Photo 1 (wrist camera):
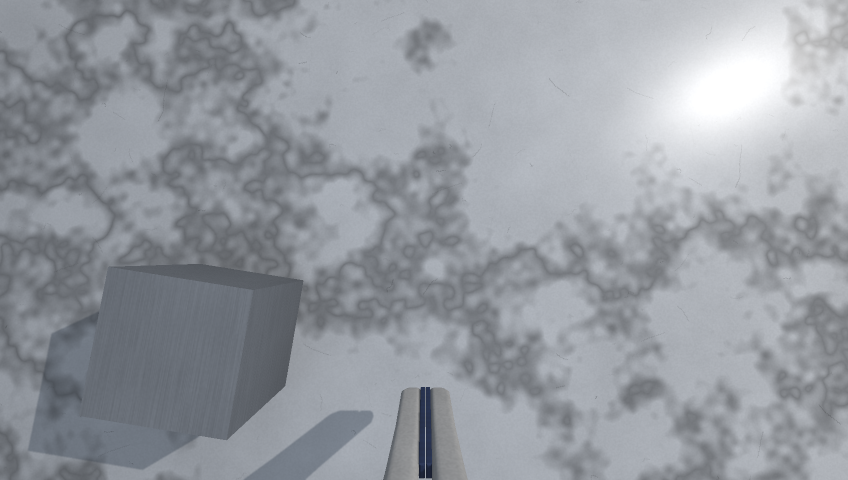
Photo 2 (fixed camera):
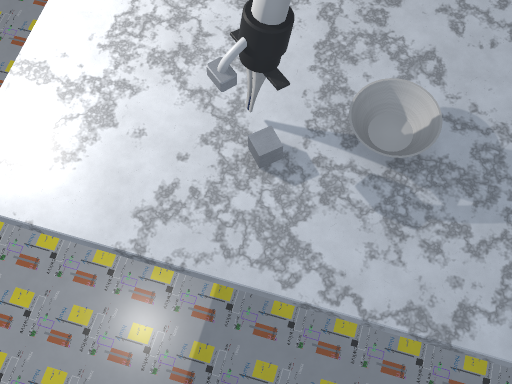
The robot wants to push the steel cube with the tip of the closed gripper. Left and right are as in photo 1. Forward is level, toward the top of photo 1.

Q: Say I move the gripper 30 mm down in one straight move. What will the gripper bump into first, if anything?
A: The table

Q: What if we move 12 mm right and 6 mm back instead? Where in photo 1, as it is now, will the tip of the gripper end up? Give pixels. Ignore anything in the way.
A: (462, 411)

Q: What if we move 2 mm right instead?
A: (430, 392)
